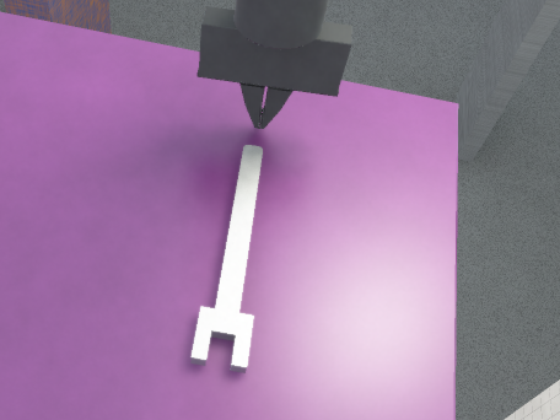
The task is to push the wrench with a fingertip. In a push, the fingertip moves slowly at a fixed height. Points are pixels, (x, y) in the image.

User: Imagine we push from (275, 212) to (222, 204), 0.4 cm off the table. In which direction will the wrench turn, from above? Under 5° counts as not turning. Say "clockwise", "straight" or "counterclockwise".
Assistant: counterclockwise

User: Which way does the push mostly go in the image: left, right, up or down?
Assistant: left
